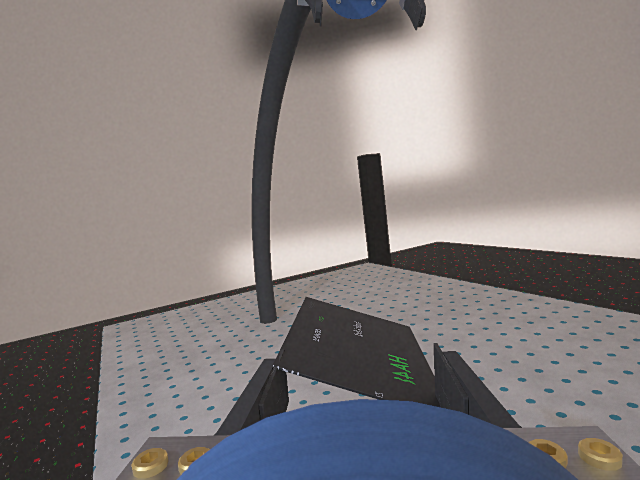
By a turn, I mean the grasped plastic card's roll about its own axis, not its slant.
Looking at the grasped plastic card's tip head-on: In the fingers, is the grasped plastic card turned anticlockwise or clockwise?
Anticlockwise
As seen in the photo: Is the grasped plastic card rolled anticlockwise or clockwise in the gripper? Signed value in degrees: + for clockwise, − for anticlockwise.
19
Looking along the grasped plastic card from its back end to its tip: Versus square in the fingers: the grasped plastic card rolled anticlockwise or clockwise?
Clockwise
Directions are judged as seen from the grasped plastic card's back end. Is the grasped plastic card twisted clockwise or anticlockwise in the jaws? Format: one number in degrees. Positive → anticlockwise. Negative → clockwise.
-19
